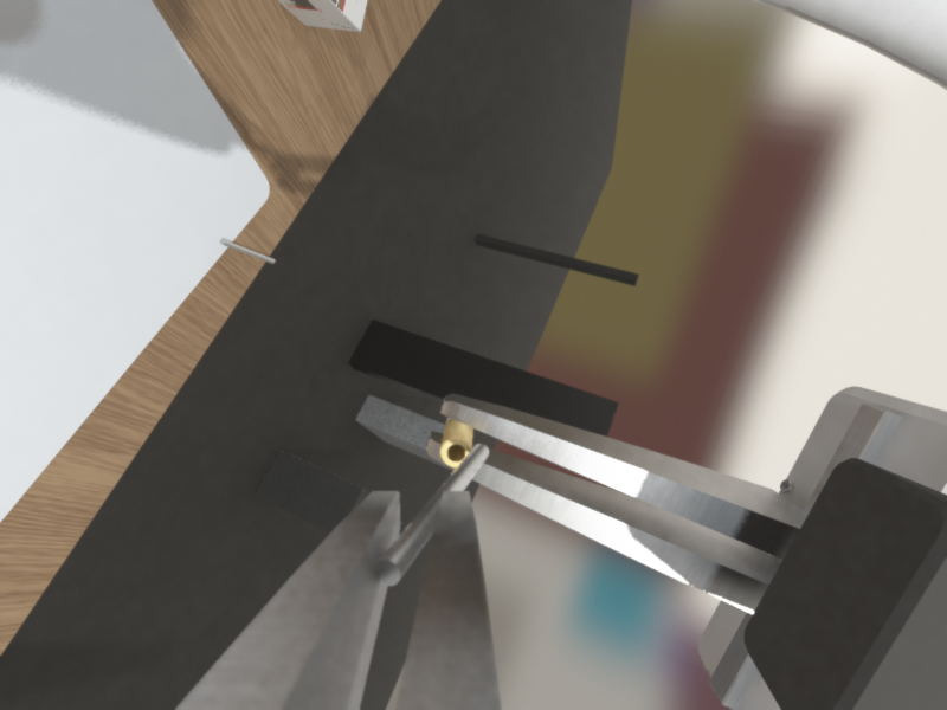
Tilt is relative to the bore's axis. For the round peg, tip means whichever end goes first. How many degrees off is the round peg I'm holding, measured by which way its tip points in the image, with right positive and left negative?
16°
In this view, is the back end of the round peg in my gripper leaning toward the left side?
Yes
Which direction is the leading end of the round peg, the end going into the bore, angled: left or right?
right
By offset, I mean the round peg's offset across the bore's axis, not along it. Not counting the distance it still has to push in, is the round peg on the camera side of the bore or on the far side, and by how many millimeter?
On the camera side, 0.9 mm.
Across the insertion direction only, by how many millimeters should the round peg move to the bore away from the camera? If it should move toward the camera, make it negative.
+0.9 mm
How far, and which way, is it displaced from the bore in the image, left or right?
6.3 mm right
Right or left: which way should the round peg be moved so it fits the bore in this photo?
left
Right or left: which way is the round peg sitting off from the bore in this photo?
right
